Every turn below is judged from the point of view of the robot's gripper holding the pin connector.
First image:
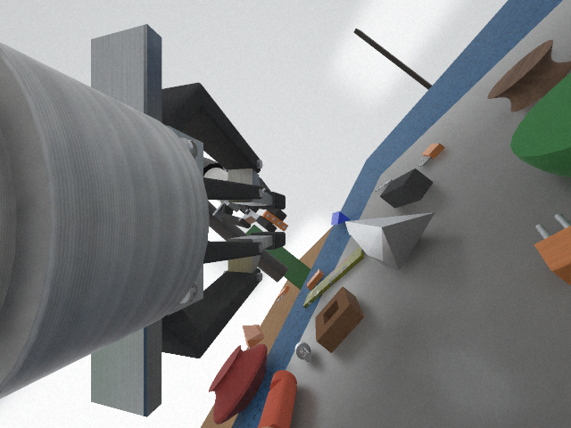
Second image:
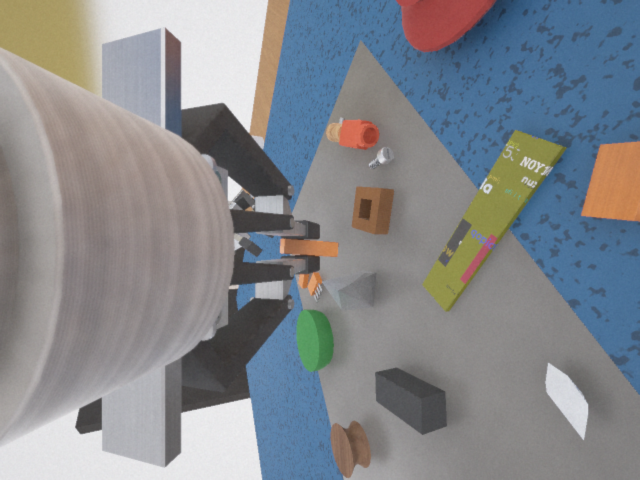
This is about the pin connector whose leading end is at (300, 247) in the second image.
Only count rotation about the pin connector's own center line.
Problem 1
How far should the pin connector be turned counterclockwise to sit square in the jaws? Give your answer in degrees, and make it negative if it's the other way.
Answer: 4.0
